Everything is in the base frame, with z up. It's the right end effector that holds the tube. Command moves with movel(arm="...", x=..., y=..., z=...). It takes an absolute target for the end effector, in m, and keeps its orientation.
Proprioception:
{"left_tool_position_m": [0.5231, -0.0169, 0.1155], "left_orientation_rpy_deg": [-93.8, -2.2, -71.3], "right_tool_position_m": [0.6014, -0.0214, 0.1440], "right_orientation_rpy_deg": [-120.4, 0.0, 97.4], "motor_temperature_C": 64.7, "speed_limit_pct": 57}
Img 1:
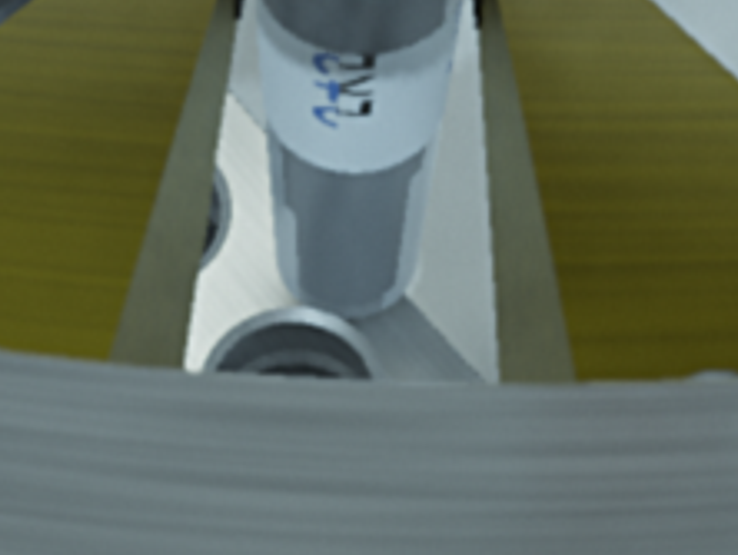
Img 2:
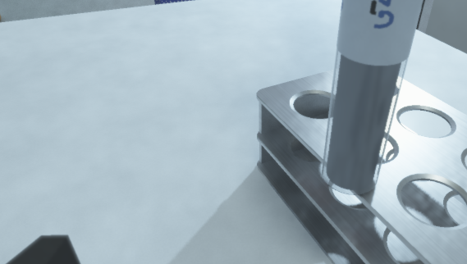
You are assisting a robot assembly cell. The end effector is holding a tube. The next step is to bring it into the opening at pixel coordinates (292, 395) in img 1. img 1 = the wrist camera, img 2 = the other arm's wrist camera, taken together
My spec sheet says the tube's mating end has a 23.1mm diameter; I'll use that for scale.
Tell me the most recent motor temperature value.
64.7 C
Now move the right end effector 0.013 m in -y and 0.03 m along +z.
movel(arm="right", x=0.6014, y=-0.0344, z=0.1740)
